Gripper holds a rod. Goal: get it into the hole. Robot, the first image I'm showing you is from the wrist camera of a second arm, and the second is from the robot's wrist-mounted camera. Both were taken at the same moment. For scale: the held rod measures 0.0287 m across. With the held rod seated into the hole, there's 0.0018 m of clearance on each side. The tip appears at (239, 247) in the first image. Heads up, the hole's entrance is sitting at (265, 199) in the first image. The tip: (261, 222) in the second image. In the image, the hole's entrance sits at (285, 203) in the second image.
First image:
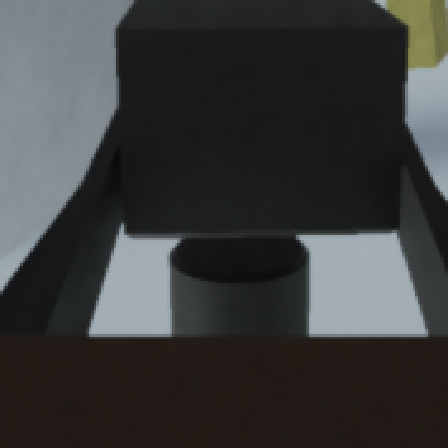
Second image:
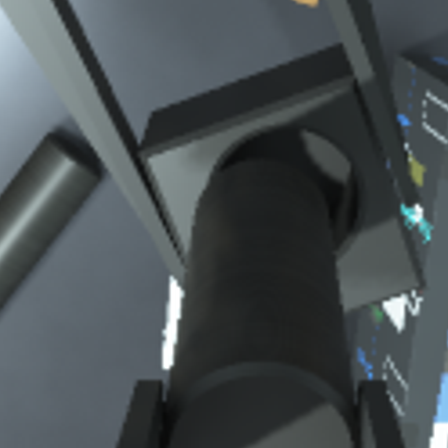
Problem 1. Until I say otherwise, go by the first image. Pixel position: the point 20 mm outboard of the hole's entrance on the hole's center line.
(265, 291)
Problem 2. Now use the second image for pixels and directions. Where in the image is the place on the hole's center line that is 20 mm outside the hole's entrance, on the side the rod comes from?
(287, 232)
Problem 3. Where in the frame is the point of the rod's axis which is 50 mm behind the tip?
(261, 310)
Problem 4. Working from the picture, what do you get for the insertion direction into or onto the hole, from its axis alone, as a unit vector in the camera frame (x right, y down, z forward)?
[0.02, -0.43, 0.90]
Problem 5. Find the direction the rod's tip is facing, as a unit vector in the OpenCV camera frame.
[0.02, -0.43, 0.90]
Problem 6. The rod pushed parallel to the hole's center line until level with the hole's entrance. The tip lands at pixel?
(261, 208)
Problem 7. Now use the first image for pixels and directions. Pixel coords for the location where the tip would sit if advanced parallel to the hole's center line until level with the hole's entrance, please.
(238, 201)
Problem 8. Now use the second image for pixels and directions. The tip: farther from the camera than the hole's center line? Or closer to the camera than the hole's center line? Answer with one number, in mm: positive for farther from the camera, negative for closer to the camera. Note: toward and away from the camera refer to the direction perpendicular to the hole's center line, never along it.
+1.0
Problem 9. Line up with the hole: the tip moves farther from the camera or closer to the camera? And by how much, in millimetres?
closer, 1.0 mm
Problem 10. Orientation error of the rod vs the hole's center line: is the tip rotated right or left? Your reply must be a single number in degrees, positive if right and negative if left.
0
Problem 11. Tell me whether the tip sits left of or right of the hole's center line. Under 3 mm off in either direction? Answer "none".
left
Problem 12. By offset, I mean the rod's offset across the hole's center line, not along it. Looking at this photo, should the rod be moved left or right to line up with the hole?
It should be moved right.
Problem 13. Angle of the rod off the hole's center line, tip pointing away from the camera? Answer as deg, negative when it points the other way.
0
